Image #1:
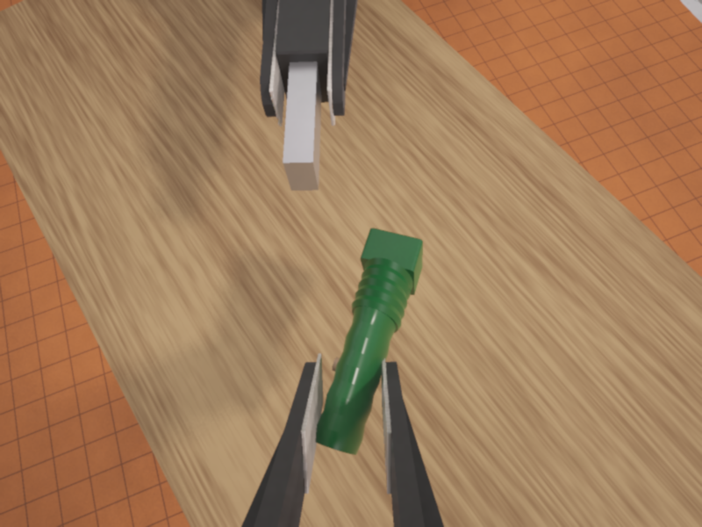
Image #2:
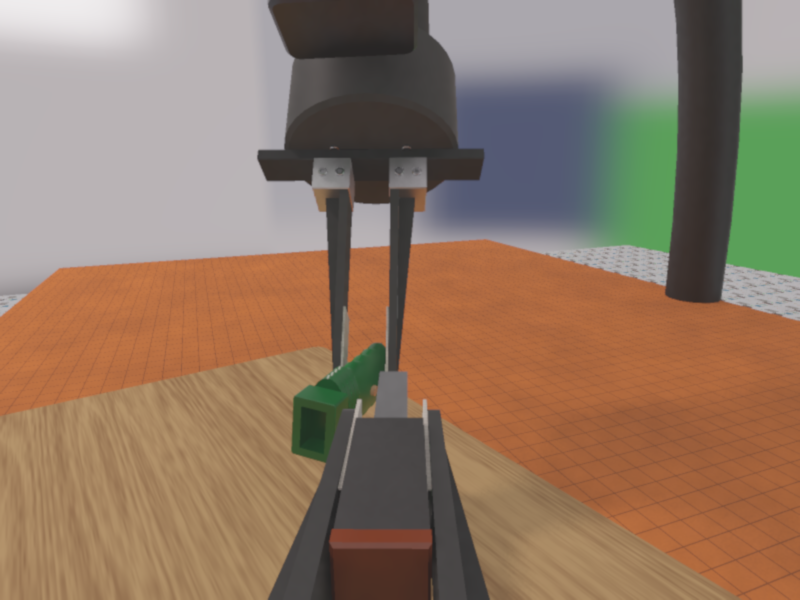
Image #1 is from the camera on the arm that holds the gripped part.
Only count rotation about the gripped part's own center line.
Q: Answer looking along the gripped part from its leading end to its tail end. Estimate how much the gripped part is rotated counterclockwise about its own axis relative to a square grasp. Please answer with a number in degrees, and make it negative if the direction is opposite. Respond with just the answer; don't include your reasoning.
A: -6

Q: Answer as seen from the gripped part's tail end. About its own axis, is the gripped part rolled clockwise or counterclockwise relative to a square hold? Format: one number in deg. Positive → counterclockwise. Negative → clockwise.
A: 6

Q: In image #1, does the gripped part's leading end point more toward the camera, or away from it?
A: Away
